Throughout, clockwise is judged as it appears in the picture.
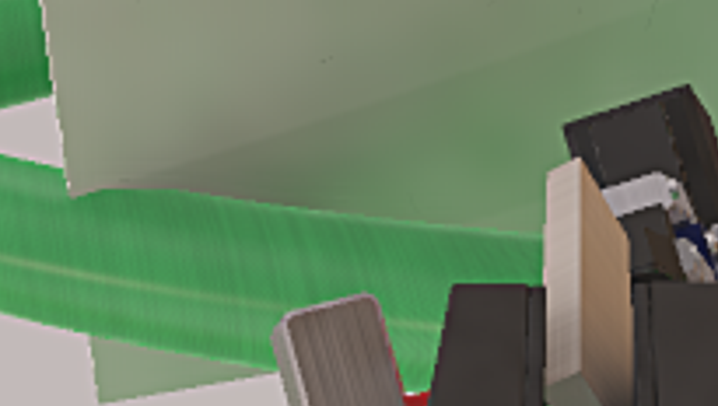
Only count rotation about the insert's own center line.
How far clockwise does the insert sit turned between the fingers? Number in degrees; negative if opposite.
-28.1

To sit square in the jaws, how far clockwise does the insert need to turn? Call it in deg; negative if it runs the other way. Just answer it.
+28.1

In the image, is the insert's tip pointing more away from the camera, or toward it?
away
